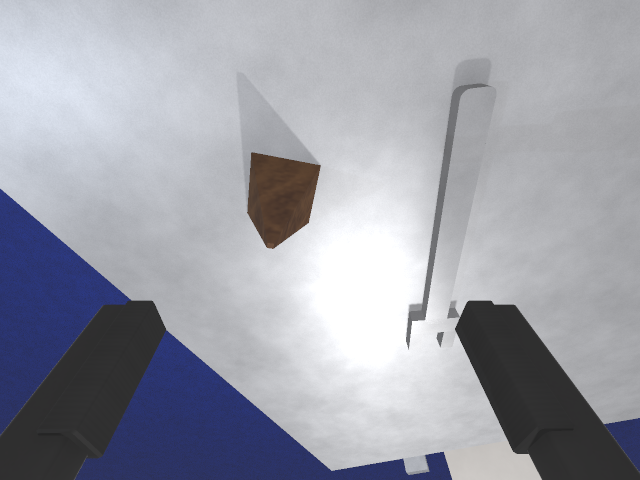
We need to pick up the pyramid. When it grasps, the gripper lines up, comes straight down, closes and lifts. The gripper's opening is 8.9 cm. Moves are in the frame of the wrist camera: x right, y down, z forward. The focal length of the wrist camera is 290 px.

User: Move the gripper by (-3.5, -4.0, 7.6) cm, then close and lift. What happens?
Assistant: It's held firmly, and lifts cleanly.
